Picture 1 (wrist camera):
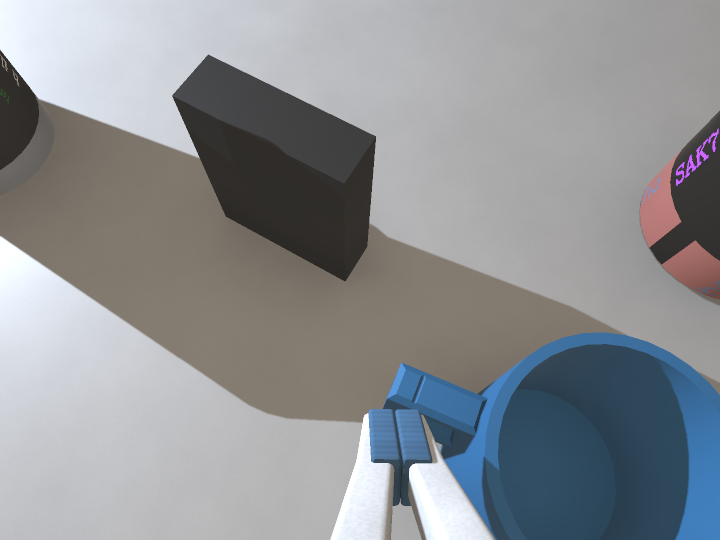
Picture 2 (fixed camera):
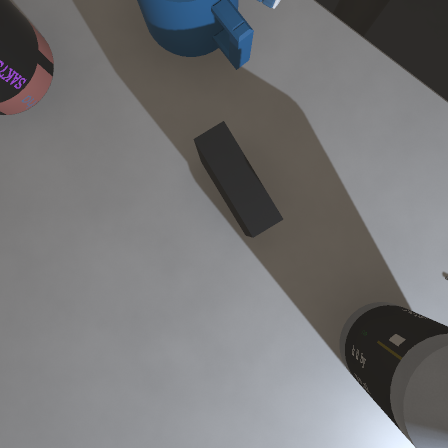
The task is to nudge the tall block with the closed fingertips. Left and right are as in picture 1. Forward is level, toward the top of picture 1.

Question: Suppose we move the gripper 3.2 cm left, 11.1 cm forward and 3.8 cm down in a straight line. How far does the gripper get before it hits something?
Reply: About 7.6 cm
